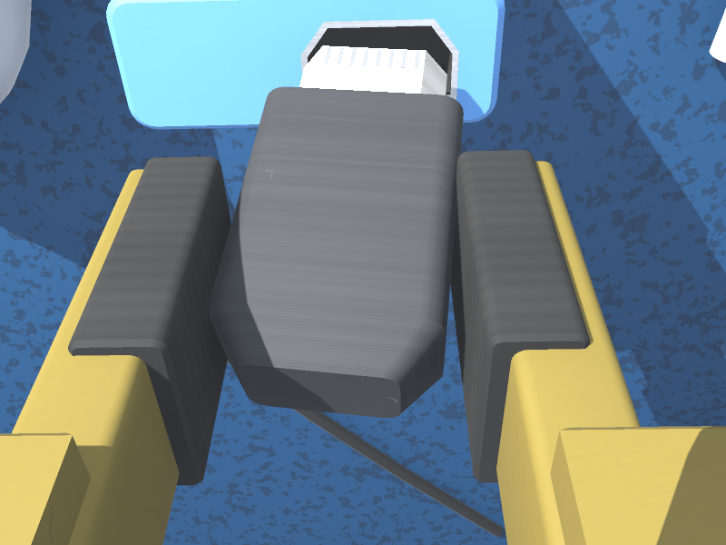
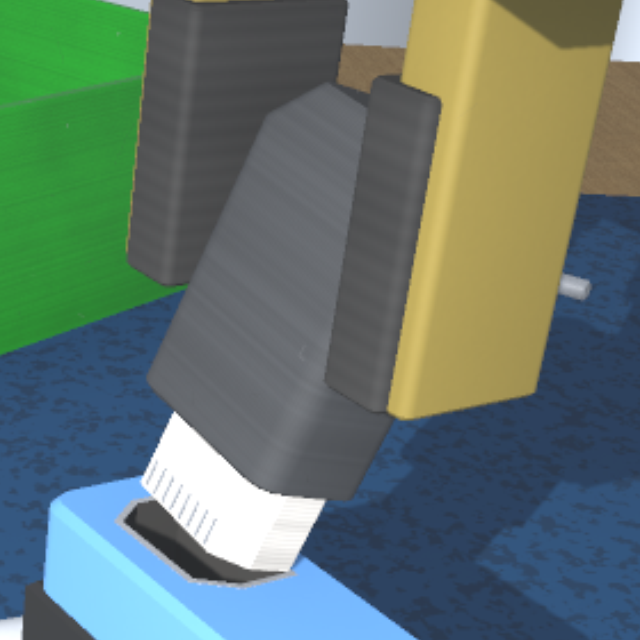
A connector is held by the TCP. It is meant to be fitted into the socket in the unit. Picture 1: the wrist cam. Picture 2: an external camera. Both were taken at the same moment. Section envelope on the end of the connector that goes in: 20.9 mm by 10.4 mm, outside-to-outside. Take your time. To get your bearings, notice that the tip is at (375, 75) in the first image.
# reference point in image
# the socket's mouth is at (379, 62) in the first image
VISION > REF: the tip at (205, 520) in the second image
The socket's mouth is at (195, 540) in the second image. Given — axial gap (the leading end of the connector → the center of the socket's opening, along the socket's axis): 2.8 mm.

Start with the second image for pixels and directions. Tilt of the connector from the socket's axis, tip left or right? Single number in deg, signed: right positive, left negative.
-17
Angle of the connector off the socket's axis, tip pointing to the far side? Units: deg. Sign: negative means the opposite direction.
-5
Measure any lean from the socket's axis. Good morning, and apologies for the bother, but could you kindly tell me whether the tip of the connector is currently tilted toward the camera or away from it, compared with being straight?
Toward
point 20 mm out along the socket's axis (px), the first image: (380, 129)
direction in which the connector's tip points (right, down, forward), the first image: [0.13, -0.83, 0.55]
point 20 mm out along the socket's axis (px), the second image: (215, 385)
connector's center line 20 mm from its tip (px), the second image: (278, 372)
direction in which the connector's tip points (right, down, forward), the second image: [-0.38, 0.83, 0.41]
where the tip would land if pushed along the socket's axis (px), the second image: (202, 542)
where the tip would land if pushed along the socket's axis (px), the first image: (375, 66)
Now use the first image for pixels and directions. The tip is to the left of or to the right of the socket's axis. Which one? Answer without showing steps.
left
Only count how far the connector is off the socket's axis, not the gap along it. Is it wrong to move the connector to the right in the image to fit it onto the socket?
No
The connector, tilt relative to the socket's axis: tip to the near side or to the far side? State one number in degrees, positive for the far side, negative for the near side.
-17
